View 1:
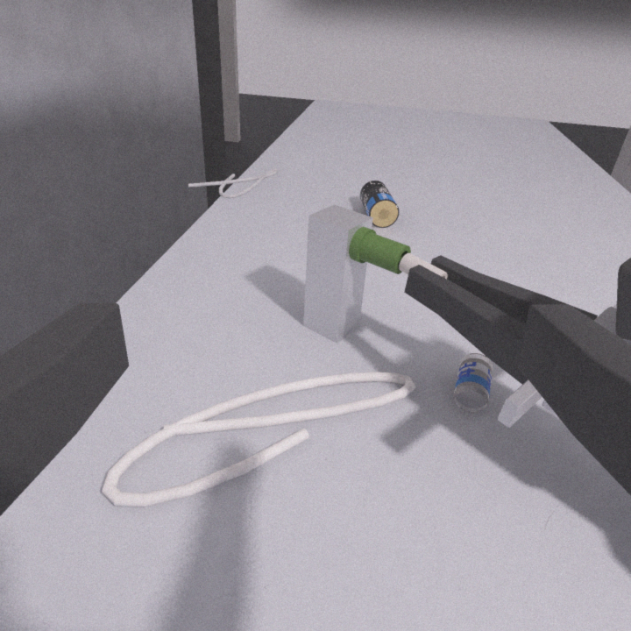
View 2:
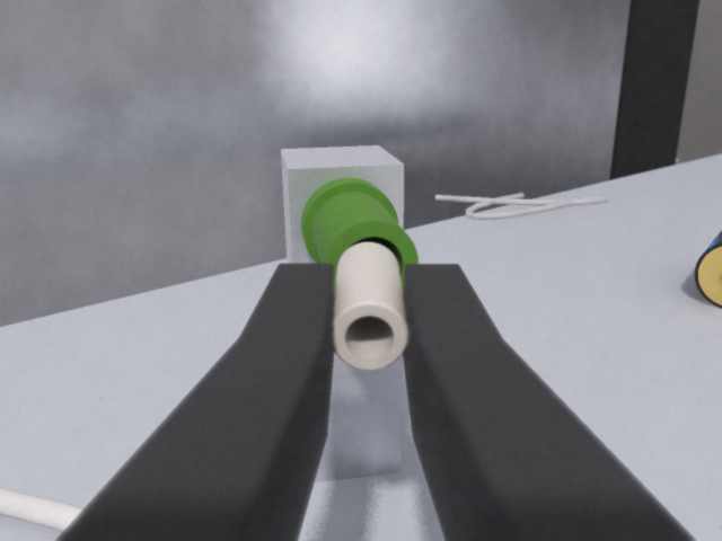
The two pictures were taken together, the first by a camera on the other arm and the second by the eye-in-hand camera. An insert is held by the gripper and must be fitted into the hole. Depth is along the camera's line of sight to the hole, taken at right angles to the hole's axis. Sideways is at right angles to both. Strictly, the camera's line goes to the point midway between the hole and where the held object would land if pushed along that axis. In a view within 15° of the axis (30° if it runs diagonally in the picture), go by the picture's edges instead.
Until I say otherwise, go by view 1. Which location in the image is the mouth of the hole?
(403, 260)

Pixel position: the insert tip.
(405, 262)

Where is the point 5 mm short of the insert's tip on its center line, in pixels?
(411, 265)

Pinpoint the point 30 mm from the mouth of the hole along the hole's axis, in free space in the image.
(447, 276)

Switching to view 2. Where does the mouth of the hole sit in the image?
(372, 267)

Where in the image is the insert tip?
(368, 271)

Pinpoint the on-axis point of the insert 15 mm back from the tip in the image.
(368, 304)

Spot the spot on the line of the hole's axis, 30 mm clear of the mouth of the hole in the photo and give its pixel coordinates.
(408, 330)

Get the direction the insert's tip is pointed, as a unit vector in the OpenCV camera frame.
[0.00, -0.37, 0.93]

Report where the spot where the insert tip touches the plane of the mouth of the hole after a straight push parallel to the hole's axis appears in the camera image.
(365, 267)

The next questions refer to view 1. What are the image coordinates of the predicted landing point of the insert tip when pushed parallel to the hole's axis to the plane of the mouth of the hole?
(402, 260)

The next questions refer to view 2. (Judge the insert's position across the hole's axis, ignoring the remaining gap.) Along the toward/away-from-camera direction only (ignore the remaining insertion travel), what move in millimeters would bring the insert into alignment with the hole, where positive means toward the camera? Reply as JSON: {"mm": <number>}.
{"mm": -0.6}

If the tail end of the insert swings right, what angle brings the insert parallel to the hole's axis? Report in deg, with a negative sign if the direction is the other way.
10

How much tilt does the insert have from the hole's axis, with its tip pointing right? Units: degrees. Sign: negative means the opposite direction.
10
